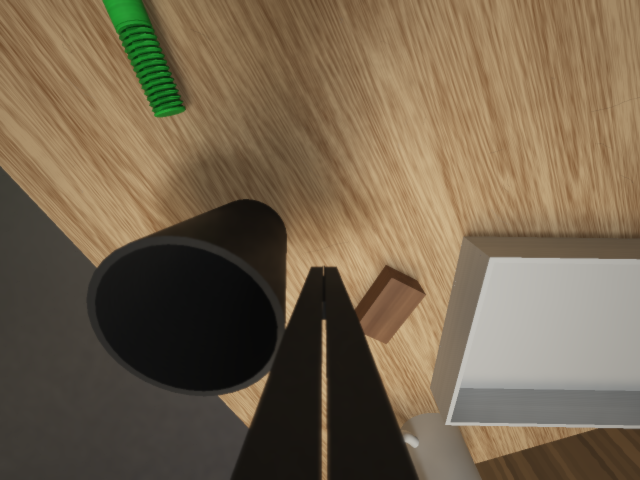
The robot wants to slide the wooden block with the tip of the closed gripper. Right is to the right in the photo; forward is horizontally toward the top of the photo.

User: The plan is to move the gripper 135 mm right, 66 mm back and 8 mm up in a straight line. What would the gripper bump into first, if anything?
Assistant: Nothing
